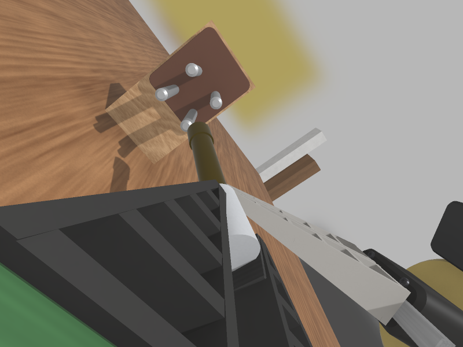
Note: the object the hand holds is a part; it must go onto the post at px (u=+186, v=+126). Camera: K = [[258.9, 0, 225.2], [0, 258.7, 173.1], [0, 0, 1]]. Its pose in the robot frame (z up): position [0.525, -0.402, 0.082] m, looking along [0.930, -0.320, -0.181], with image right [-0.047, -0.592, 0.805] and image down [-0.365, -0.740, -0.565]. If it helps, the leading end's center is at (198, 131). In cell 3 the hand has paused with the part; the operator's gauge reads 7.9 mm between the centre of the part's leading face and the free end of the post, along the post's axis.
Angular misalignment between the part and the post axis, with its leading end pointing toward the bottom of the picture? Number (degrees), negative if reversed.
-16

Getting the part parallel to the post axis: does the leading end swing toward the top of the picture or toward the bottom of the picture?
down

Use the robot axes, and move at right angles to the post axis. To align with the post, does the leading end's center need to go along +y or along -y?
+y

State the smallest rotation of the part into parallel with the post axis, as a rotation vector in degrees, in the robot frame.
[0, 2, -18]

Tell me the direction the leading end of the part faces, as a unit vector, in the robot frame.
[0.95, 0.31, 0.03]

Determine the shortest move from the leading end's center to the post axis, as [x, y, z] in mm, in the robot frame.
[0.0, 5.7, -5.1]

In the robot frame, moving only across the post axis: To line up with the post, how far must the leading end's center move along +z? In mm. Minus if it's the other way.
-5

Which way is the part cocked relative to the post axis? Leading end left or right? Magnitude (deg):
10° left
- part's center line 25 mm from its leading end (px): (205, 156)
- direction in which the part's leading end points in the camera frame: [-0.21, -0.59, 0.78]
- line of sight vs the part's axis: 28°
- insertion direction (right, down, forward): [-0.04, -0.36, 0.93]
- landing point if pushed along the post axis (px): (199, 129)
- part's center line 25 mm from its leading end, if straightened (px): (195, 143)
